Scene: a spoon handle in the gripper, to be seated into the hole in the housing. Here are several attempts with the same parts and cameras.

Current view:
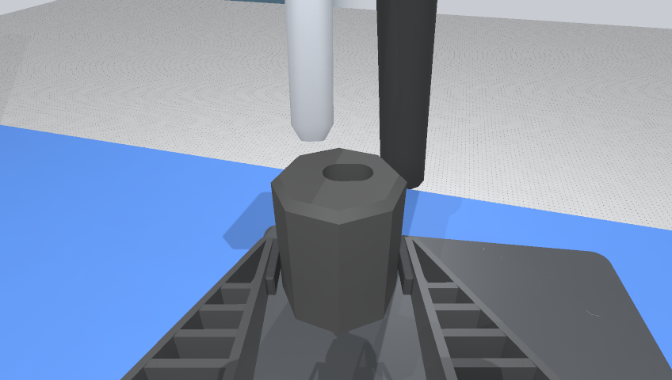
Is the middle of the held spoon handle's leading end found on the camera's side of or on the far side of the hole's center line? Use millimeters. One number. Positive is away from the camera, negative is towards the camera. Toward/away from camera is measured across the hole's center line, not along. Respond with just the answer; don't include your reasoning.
11
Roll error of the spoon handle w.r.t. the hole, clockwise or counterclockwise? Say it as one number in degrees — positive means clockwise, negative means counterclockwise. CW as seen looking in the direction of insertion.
-0.7

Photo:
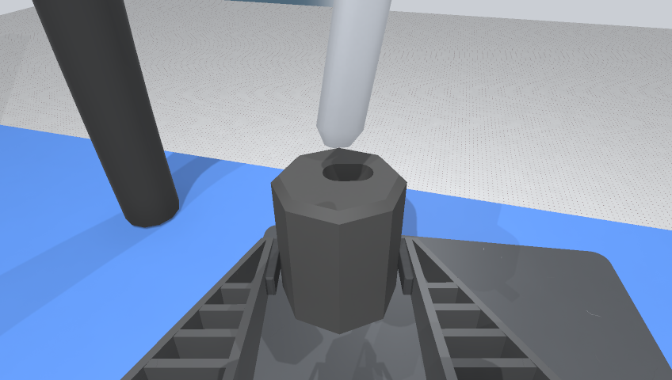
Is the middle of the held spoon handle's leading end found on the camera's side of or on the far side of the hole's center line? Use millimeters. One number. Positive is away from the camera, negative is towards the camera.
-2
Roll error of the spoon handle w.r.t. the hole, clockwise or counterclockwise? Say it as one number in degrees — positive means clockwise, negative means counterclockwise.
-21.6

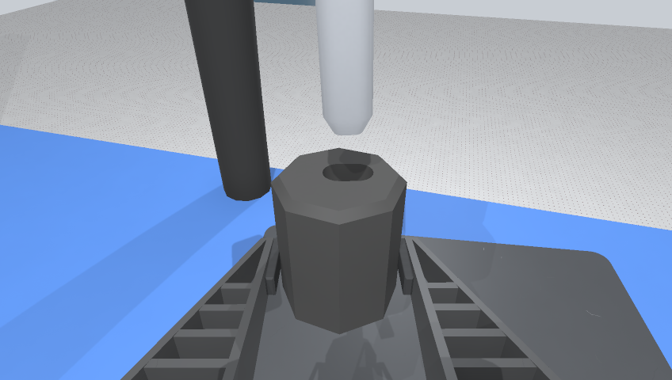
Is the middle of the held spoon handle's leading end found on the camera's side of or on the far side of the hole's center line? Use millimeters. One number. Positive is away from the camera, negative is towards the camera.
-2
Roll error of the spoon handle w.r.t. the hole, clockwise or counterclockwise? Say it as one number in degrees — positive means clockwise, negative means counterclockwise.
-0.5

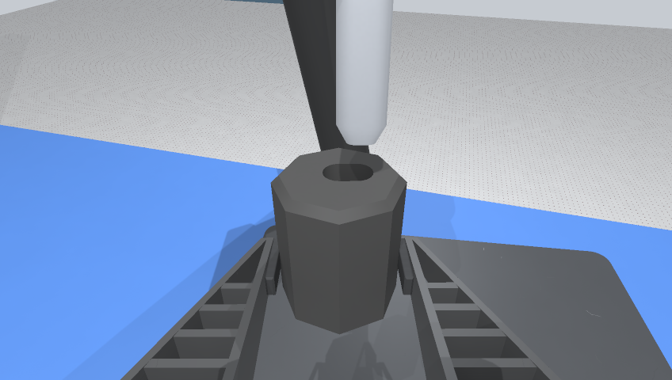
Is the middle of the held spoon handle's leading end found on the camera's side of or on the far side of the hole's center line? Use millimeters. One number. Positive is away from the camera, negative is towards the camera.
-4
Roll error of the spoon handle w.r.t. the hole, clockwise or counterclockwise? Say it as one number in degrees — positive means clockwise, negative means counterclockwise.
-0.8

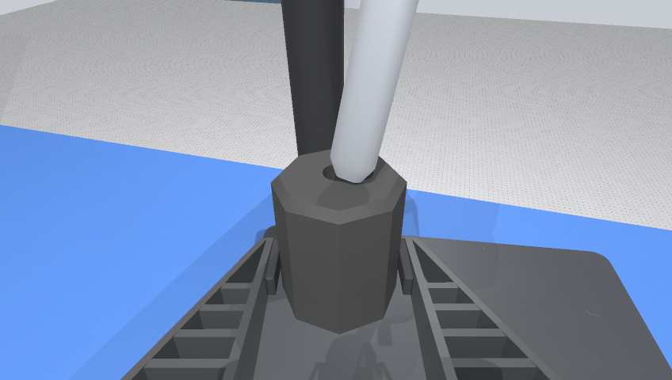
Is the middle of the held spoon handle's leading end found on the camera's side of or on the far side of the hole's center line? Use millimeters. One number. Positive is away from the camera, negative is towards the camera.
-4
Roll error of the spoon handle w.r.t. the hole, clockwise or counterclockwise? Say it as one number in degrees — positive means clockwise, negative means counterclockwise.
23.7

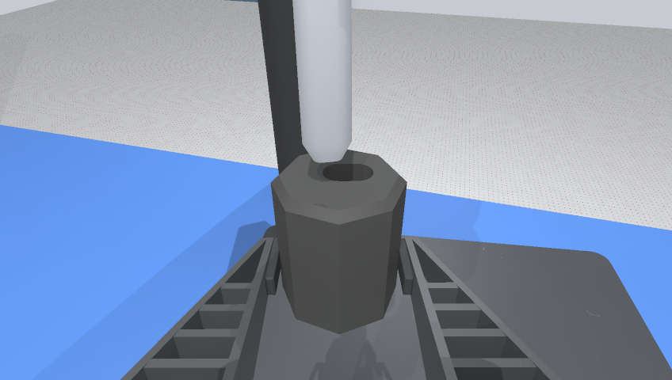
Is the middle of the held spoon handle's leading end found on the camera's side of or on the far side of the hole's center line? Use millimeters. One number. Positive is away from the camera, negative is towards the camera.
-5
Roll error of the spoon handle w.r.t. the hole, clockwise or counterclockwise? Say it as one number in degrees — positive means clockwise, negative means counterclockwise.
-11.3

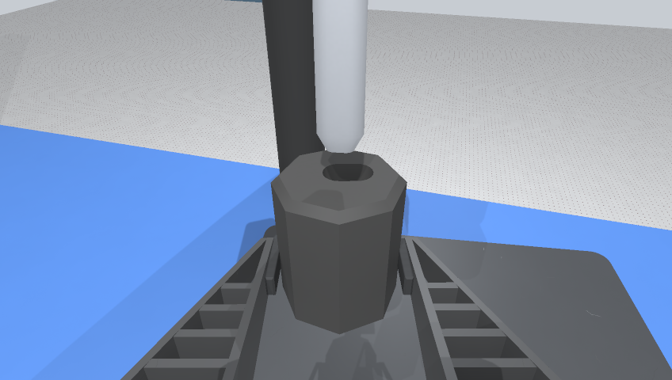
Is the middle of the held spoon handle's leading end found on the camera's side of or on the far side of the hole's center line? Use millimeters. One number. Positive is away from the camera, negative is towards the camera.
0
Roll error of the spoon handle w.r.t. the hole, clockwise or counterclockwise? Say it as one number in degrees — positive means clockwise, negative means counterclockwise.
8.1

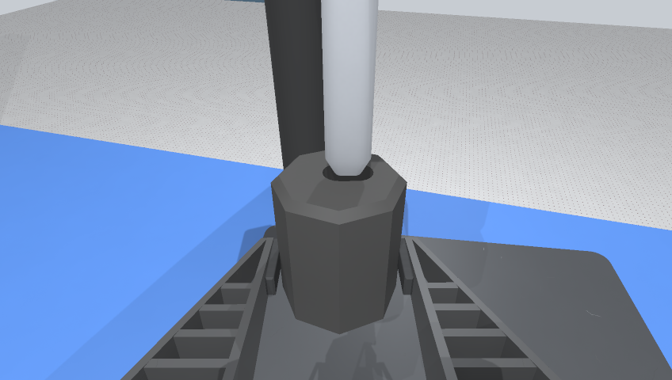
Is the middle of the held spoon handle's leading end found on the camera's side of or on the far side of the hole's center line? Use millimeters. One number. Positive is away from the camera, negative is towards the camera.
0
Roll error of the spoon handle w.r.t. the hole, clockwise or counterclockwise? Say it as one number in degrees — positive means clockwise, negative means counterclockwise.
0.0
